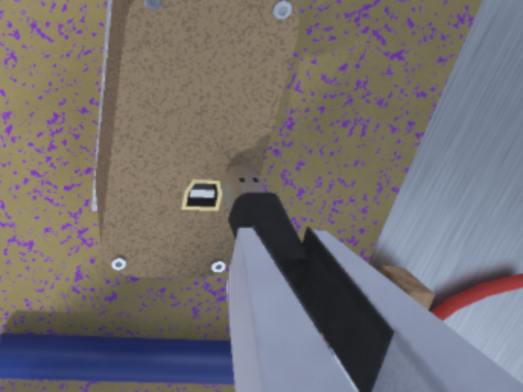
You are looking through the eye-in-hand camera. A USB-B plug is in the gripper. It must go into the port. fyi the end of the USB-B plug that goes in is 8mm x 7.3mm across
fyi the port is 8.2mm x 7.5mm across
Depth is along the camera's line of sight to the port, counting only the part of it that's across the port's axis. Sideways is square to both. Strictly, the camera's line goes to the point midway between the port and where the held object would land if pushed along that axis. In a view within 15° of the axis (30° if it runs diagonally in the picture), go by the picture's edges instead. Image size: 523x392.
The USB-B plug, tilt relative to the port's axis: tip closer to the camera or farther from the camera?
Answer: closer
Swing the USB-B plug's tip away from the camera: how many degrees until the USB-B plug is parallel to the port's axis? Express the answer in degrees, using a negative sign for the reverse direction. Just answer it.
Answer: 10.3
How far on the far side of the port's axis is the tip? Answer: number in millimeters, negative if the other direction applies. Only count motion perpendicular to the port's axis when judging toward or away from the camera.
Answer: -2.9
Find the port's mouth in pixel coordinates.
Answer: (203, 195)
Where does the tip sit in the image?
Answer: (238, 176)
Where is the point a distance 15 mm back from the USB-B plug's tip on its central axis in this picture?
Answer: (256, 217)
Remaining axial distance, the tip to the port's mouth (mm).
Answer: 2.7 mm
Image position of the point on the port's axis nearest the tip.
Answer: (205, 200)
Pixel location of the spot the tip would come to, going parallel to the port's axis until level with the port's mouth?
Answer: (235, 170)
